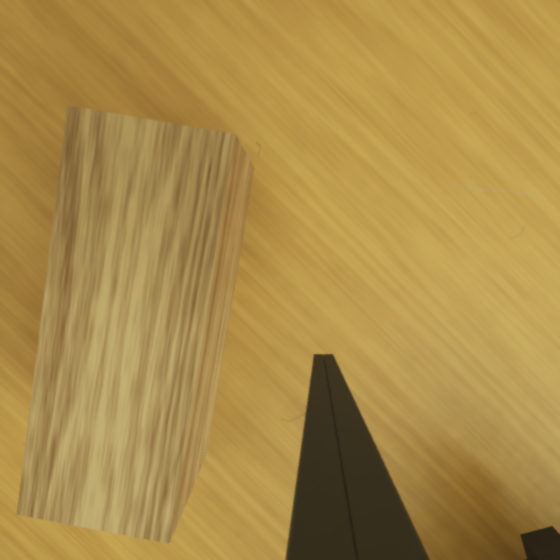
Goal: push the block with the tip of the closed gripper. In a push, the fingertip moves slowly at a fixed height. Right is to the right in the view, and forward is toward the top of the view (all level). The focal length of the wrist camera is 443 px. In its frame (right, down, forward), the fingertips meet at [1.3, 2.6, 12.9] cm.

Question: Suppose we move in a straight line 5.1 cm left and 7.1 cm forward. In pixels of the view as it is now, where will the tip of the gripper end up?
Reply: [141, 119]

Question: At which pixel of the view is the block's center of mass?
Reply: [152, 316]

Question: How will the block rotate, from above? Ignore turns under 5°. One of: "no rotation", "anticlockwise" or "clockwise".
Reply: anticlockwise
